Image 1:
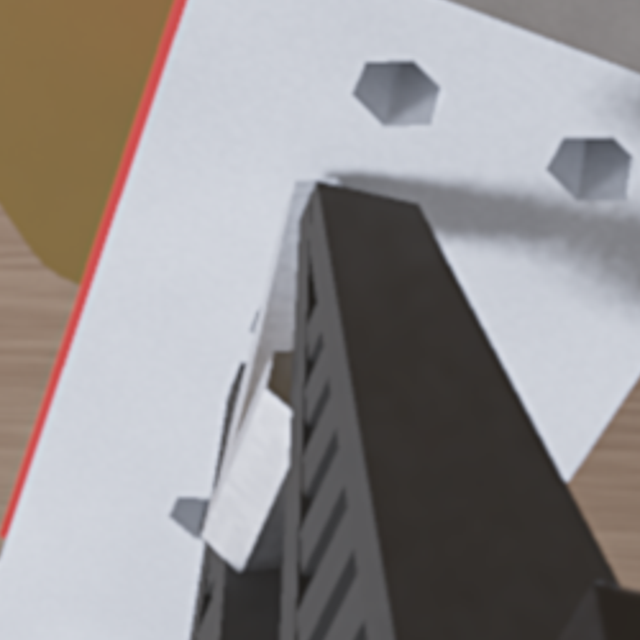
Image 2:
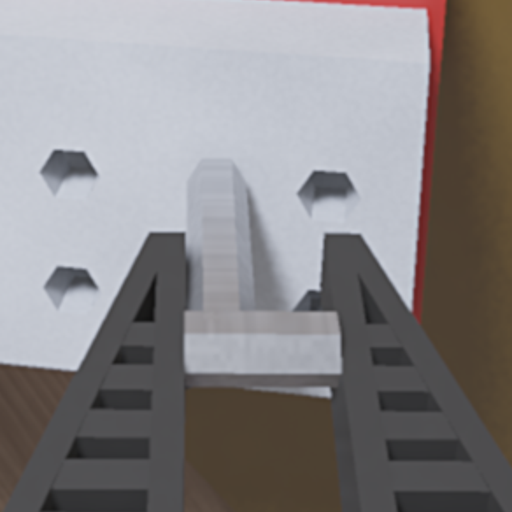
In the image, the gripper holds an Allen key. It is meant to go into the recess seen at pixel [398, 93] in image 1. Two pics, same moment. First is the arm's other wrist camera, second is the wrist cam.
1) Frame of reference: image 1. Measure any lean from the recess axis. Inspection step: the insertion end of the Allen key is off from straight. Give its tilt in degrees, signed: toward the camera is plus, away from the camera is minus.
-8.5°
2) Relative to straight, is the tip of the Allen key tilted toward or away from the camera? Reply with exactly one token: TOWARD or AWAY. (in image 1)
AWAY
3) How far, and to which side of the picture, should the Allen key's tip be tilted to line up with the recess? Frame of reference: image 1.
3.4° to the right
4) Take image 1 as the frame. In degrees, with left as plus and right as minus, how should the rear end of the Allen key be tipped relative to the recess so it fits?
+3.4°
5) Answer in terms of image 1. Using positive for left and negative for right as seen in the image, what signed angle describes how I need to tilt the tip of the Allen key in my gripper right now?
-3.4°
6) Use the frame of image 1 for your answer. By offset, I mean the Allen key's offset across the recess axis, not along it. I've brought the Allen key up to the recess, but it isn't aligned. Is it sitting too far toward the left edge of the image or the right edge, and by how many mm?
The left edge, 3.1 mm
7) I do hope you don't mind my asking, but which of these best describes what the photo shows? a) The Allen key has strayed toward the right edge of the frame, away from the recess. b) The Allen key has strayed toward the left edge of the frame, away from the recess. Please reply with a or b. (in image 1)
b
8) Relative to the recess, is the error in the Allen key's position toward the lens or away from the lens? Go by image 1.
Away from the lens
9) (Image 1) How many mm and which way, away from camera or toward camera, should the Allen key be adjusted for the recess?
13.1 mm toward the camera.
